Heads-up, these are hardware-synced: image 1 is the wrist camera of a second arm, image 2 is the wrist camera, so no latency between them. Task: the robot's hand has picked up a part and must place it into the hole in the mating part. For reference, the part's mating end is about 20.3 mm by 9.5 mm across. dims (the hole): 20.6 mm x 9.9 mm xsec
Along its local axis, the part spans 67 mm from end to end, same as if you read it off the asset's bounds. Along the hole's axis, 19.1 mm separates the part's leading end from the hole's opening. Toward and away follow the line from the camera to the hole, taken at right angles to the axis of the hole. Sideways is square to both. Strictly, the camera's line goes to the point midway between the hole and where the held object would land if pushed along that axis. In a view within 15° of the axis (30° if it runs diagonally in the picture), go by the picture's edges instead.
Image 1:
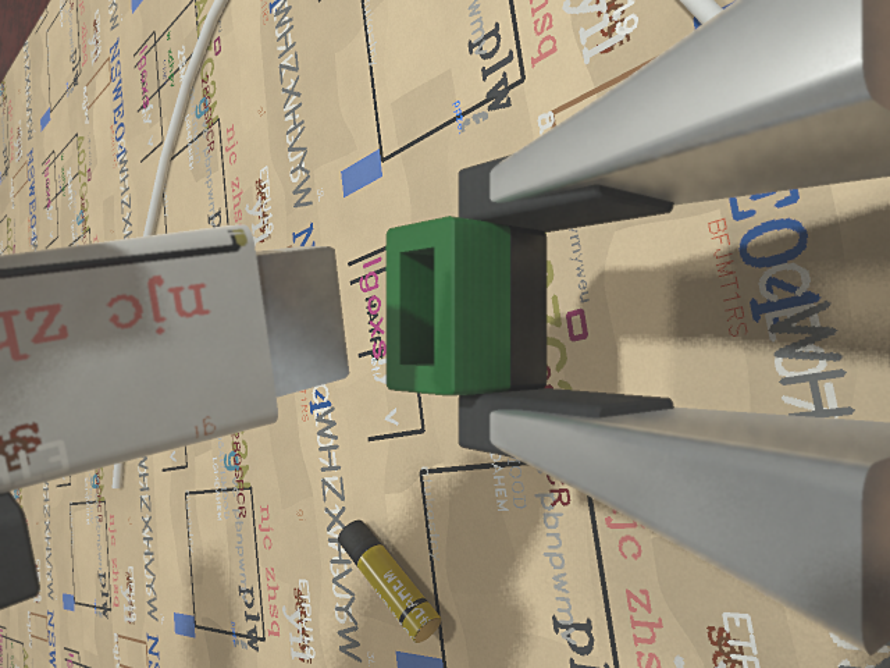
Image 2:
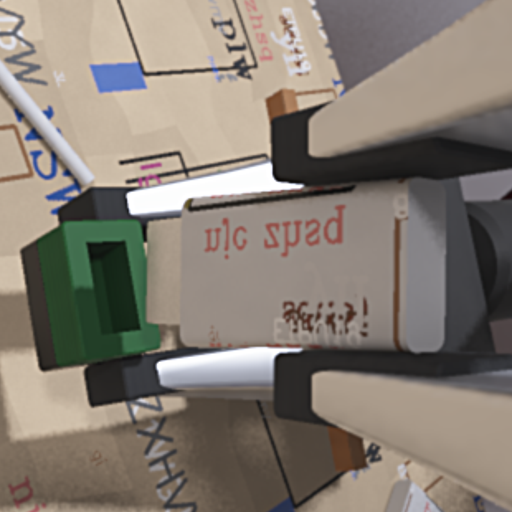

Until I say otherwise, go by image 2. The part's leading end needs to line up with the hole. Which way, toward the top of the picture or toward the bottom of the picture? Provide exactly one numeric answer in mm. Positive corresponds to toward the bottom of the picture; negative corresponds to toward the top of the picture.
-1.4
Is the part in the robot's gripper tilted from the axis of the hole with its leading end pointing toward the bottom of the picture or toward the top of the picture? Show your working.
Leading end at (165,273)
50 mm back along its center line: (341,267)
If it were straight, that would be at (333,206)
The difference has a component of 59.9 px toward the bottom of the picture
At about 6.39 px/mm, that's 59.9 / 6.39 = 9.4 mm
Its back end leans asin(9.4 / 50) = 11° that way, so its leading end points toward the top of the picture
Answer: Up
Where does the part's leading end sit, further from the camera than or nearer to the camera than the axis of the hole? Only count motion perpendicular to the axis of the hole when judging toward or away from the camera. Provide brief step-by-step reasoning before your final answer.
Image 2: leading end at (165,273), hole at (113,286)
Image 1: leading end at (326,310), hole at (416,307)
Let g be the gap along the axis, d the offset away from image 2's camera, and s the offset downward in image 2
s ≈ 1.4 mm
In image 2 it looks 10.7 mm out along the axis: 0.51 g + 0.86 d - 0.01 s = 10.7
In image 1 it looks 14.1 mm out along the axis: 0.79 g - 0.58 d - 0.19 s = 14.1
Solving: g = 19.0 mm, d = 1.2 mm
Answer: Further
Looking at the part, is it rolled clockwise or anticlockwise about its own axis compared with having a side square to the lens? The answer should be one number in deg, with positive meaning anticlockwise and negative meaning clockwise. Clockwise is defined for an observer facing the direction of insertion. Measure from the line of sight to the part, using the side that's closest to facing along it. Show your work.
Across its leading end, its midline runs from (165,320) to (166,225)
Square to the camera, that would run from (167,320) to (164,225)
So it's rolled about 3° clockwise
Answer: -3
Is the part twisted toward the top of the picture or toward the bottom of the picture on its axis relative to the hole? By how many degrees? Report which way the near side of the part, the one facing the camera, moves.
5° up
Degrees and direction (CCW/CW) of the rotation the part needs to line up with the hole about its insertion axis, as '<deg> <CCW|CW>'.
5 CCW
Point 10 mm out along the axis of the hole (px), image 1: (369,305)
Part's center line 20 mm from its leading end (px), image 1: (200,334)
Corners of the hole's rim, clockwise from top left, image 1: (400,252), (434,246), (434,366), (400,364)
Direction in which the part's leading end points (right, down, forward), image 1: [0.73, -0.19, 0.66]
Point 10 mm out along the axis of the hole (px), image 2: (136,277)
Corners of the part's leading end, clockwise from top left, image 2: (147,224), (184,227), (183,319), (146,320)
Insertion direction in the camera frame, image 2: [-0.62, 0.18, 0.76]
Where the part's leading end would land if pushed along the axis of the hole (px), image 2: (120,290)
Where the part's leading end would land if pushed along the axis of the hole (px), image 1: (422,313)
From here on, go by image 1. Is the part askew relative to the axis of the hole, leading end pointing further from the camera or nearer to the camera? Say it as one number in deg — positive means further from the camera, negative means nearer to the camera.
1
